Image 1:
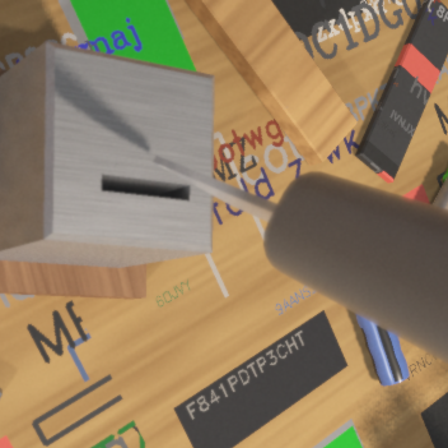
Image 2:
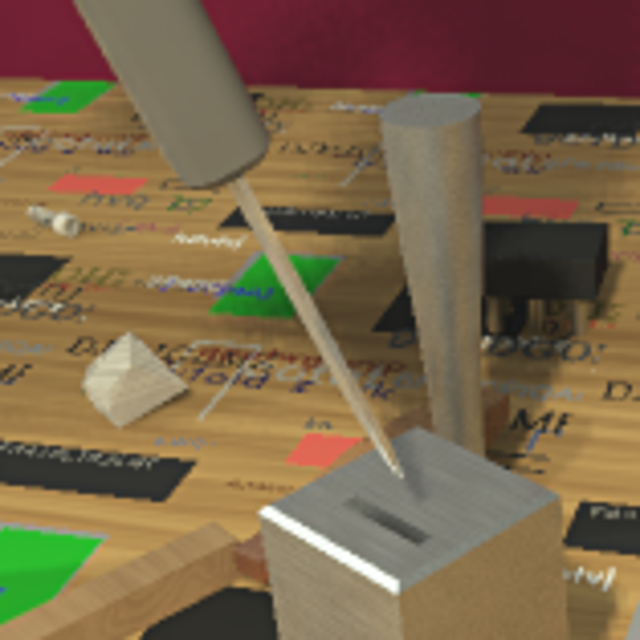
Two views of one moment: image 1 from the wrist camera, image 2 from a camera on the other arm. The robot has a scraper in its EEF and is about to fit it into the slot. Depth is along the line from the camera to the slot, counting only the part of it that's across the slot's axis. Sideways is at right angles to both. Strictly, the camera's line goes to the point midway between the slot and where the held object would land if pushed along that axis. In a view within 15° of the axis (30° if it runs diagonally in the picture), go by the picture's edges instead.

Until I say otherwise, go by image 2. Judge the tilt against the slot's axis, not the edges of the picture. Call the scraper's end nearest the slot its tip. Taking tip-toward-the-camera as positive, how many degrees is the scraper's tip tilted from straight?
-5 degrees

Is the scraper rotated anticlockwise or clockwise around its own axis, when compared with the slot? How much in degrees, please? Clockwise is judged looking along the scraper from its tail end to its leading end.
clockwise, 21 degrees

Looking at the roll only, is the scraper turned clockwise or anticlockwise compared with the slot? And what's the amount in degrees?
clockwise, 21 degrees

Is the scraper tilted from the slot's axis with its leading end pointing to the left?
no

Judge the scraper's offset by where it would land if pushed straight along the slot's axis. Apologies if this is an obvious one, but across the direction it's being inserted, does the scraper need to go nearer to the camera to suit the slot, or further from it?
further

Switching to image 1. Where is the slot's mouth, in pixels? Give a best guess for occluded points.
(147, 187)

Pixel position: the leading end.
(180, 175)

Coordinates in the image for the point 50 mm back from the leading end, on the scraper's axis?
(290, 222)

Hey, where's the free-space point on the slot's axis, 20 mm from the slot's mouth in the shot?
(193, 173)

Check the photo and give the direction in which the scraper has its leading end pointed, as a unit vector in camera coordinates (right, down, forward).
[-0.43, -0.30, 0.85]

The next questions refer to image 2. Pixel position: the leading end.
(391, 464)

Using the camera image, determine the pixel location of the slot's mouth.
(386, 519)

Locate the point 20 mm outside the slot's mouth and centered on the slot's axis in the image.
(374, 420)

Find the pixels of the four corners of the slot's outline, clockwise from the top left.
(342, 503), (356, 495), (432, 536), (418, 545)

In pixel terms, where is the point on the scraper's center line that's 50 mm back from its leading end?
(261, 227)

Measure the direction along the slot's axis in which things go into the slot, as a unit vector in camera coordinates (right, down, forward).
[0.07, 0.85, 0.52]

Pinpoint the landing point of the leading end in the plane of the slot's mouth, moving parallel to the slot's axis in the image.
(398, 520)

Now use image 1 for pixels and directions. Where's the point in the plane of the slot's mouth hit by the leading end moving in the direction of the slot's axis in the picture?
(154, 183)

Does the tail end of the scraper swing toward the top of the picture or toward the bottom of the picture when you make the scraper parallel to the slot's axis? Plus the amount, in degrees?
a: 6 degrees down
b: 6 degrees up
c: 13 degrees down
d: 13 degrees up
d
